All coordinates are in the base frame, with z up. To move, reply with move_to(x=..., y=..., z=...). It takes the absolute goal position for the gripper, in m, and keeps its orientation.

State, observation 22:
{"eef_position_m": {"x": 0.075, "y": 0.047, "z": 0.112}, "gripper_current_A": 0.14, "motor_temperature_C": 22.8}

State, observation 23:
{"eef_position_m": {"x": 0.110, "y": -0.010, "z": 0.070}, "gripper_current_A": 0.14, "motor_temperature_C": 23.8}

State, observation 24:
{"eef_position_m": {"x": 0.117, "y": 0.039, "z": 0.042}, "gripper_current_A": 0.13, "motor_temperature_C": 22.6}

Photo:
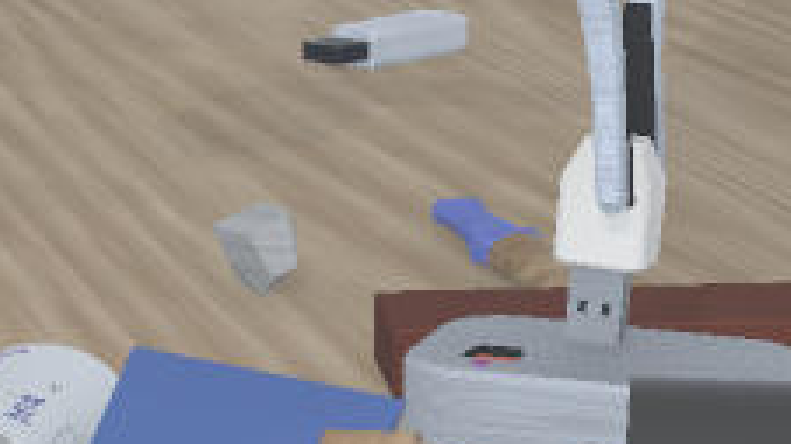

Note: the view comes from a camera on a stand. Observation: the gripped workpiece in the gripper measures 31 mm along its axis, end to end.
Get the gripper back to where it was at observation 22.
move_to(x=0.075, y=0.047, z=0.112)

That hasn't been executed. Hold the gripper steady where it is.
move_to(x=0.117, y=0.039, z=0.042)
